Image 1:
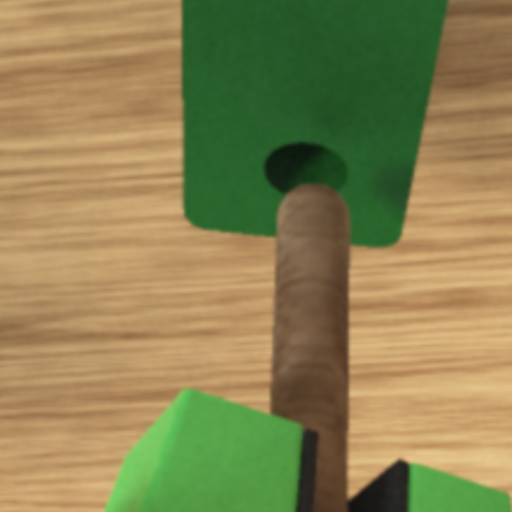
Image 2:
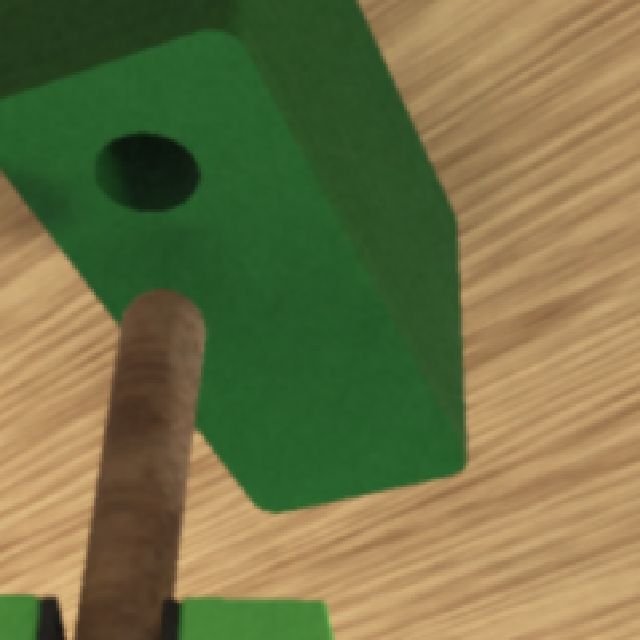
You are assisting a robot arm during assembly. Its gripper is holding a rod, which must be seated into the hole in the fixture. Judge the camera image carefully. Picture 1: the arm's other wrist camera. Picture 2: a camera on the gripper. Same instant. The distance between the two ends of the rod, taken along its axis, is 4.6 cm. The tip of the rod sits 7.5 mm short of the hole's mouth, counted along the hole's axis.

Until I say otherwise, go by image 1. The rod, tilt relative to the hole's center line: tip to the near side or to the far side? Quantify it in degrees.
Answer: 1° to the near side
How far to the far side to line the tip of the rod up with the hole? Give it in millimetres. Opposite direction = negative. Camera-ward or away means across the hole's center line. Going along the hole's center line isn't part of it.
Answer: 6.0
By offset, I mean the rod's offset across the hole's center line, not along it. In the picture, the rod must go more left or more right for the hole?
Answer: More left
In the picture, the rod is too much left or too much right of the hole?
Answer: Too much right
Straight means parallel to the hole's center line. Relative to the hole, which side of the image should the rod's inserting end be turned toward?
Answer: Right
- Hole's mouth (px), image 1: (306, 171)
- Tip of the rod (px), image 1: (314, 192)
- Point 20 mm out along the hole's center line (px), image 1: (292, 343)
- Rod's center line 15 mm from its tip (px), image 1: (311, 331)
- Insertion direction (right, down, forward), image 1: [0.02, -0.87, 0.50]
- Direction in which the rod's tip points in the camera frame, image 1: [-0.02, -0.88, 0.48]
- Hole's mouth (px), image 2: (146, 173)
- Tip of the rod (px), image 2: (166, 300)
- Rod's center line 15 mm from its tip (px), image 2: (145, 459)
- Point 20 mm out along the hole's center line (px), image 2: (128, 380)
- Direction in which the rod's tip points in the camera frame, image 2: [0.08, -0.86, 0.50]
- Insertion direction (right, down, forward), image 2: [0.04, -0.86, 0.50]
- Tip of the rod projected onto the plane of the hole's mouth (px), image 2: (172, 228)
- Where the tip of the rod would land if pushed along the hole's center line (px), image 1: (318, 129)
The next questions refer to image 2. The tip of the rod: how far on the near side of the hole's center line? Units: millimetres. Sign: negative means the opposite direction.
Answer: -5.6
